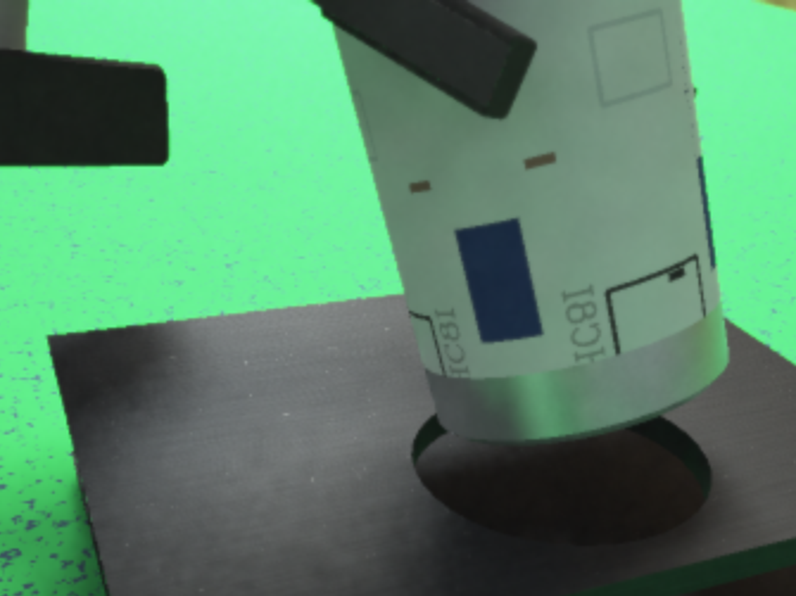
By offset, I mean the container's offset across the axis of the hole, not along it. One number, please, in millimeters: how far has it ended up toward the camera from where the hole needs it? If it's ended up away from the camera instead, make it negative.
-5 mm
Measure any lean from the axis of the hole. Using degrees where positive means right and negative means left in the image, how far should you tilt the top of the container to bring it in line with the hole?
18°
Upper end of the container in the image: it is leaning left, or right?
left
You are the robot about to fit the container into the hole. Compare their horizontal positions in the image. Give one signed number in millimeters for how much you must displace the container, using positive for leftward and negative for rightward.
+2 mm
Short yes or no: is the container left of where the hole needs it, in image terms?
No
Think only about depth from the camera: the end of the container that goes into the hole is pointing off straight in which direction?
Toward the camera
